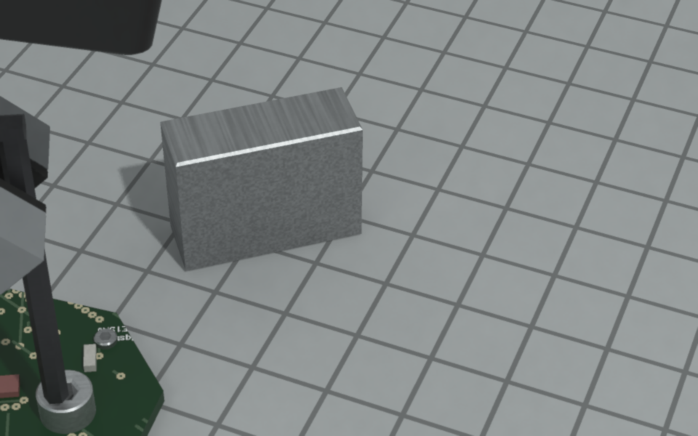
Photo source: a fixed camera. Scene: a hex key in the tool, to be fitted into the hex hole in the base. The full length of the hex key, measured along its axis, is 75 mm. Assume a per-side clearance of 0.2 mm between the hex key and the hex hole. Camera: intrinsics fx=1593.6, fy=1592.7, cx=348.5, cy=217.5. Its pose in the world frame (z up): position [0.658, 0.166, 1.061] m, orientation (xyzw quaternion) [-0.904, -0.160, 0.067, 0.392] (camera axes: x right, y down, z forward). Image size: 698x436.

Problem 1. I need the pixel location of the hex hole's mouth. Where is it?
(63, 390)
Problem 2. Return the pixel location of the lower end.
(56, 397)
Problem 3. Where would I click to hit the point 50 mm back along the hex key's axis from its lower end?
(25, 220)
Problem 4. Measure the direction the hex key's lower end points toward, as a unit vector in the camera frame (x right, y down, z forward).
[0.01, 0.77, 0.63]
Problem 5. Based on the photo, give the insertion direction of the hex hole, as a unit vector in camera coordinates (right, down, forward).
[0.00, 0.73, 0.68]
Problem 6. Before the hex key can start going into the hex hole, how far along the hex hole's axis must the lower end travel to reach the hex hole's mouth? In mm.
2.1 mm
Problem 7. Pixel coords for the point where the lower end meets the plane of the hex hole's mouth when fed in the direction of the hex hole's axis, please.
(57, 403)
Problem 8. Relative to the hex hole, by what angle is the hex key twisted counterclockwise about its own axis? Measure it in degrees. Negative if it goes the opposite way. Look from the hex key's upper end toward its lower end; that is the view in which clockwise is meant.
-1
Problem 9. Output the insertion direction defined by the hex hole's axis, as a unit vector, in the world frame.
[0.00, 0.00, -1.00]
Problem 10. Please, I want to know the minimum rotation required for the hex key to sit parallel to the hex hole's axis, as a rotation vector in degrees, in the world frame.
[3, 2, 0]
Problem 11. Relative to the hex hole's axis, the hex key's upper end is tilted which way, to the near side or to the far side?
Far side
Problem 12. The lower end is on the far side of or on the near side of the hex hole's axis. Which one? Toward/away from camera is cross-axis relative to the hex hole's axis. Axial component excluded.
Near side
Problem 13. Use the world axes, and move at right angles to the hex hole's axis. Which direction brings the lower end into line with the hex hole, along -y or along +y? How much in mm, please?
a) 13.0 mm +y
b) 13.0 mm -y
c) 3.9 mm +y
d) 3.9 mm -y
c
